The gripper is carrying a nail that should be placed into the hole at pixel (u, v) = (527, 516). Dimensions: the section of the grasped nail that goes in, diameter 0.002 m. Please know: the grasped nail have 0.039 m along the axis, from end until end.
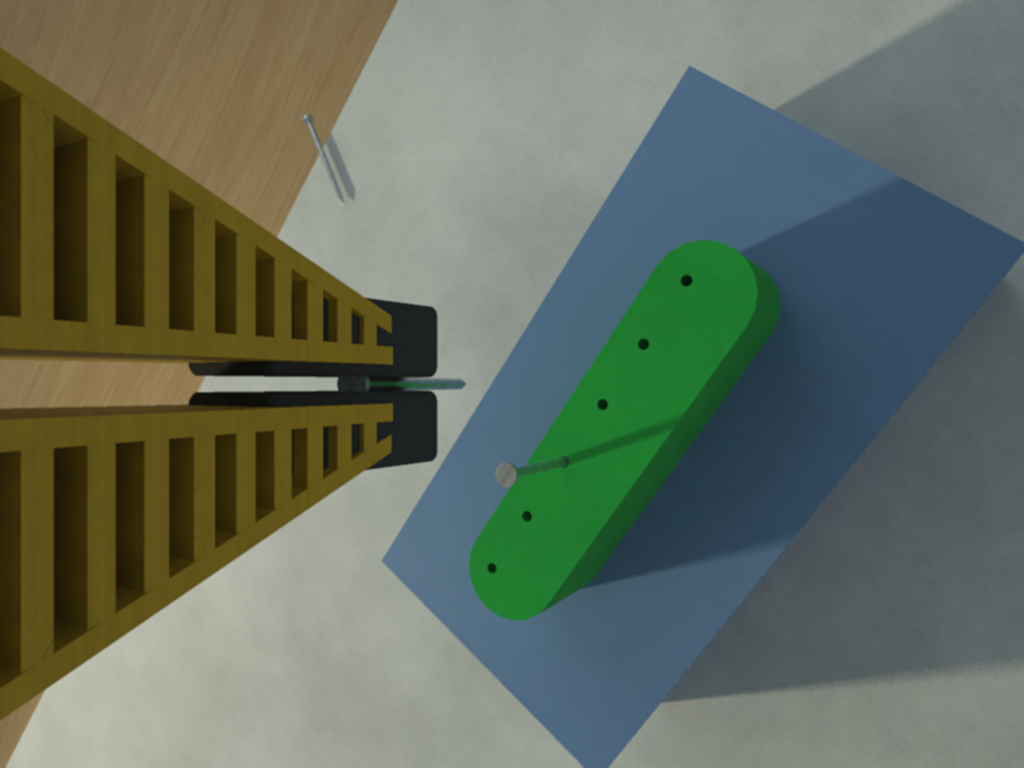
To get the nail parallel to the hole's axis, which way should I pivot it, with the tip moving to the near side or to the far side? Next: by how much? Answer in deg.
near side, 8°
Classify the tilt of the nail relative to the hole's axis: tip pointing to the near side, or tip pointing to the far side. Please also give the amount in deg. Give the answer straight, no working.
far side, 8°
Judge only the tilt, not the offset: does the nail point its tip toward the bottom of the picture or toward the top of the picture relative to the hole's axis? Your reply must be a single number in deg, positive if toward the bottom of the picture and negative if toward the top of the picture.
-1
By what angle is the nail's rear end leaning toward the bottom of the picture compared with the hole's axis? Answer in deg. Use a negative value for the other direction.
1
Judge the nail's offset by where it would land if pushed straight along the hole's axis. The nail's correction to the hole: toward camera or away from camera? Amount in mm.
Away from camera, 8.1 mm.
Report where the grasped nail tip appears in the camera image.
(465, 384)
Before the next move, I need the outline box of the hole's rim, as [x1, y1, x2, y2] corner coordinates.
[522, 510, 531, 521]
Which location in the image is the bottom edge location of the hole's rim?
(527, 521)
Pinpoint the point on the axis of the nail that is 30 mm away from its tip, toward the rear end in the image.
(383, 384)
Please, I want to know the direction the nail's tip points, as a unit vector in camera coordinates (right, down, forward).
[0.33, 0.00, 0.94]
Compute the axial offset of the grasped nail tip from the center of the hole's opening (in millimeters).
29.5 mm
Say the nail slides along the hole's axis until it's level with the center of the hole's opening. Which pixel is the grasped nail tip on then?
(537, 383)
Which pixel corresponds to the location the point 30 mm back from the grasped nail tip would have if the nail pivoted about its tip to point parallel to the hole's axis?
(358, 384)
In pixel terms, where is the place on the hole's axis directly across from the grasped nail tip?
(453, 541)
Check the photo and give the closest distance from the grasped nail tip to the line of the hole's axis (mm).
28.6 mm
